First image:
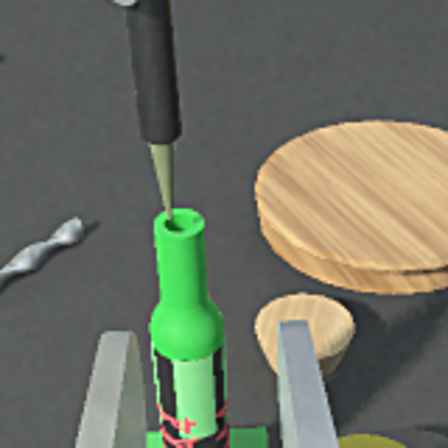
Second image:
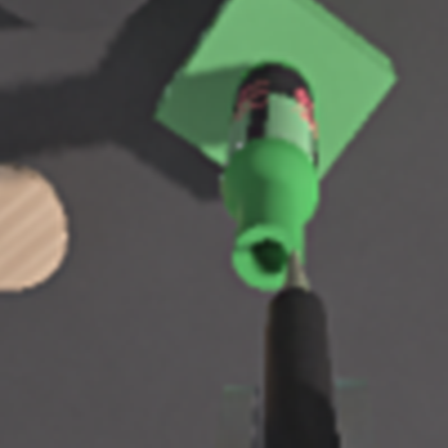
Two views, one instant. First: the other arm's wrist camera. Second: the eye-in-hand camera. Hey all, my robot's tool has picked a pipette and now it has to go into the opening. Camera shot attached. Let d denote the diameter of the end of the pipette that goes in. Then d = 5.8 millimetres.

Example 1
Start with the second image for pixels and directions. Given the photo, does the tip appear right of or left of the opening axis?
right

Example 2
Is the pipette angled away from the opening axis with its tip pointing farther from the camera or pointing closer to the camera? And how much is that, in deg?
closer, 0.6°

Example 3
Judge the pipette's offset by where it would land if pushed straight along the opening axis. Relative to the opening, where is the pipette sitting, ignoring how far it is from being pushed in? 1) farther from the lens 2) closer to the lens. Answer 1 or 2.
2

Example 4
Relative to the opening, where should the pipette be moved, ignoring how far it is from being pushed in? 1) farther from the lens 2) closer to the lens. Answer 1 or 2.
1
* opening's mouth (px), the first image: (178, 223)
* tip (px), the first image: (170, 218)
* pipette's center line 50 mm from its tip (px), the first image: (148, 13)
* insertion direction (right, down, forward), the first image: [0.03, 0.72, 0.69]
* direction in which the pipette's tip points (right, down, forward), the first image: [0.05, 0.72, 0.69]
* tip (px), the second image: (293, 252)
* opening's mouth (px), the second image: (267, 257)
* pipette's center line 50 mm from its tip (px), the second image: (299, 410)
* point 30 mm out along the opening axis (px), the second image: (264, 337)
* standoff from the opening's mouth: 5 mm
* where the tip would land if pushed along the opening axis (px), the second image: (293, 240)
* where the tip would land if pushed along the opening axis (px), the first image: (171, 236)

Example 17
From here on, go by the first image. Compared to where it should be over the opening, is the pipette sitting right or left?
left

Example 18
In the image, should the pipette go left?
No
